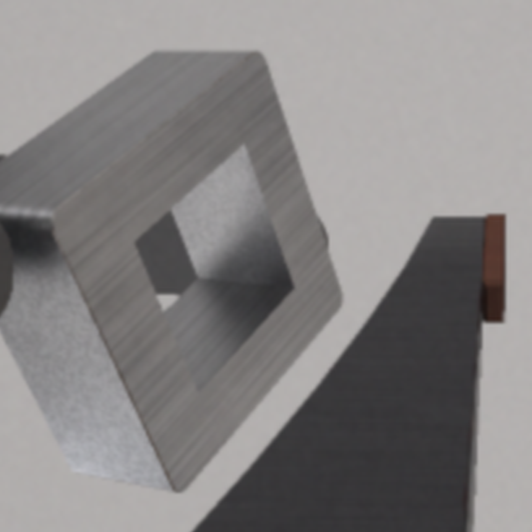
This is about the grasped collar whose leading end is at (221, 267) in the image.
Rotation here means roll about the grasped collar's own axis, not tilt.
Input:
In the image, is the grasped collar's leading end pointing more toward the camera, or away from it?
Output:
toward
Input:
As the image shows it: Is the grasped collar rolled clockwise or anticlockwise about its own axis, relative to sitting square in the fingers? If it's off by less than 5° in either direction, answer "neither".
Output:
anticlockwise
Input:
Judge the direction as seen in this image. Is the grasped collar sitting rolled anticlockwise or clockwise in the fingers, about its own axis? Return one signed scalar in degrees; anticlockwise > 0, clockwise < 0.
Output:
32
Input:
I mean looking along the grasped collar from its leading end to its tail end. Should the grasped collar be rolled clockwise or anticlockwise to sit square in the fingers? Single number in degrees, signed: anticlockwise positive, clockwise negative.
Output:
-32
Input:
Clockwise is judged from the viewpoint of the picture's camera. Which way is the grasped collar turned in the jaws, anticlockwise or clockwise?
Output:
anticlockwise
